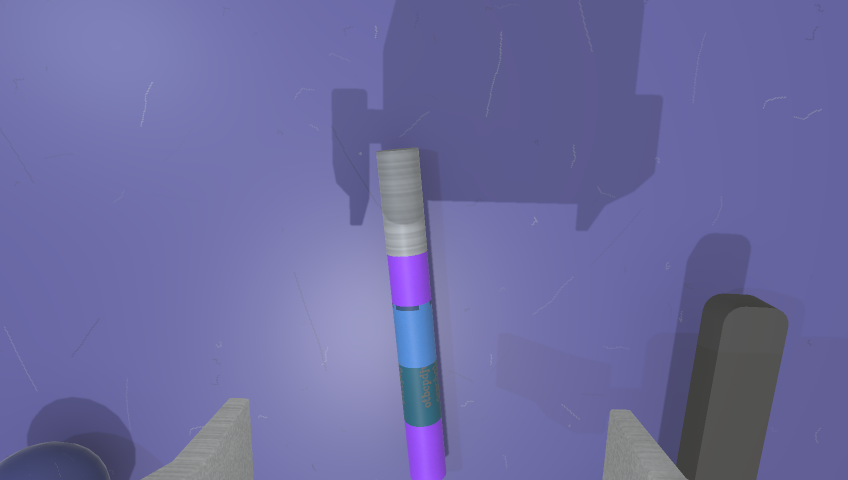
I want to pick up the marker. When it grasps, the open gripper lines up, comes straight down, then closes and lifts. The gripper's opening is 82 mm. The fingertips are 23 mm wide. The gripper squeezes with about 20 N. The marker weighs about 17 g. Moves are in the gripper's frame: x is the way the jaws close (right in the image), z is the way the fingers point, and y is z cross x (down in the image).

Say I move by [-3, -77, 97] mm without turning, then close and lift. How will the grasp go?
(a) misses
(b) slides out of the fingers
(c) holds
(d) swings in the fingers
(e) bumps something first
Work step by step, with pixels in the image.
Open fingertips: [319, 109] and [535, 114]
Their height above the table: 5 mm
Way in: clear.
Between the pads: nothing. They close 2 mm to the side of it.
Answer: a

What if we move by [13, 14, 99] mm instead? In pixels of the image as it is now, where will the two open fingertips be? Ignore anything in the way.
[365, 334] and [560, 339]

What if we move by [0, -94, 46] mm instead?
[291, 44] and [586, 50]
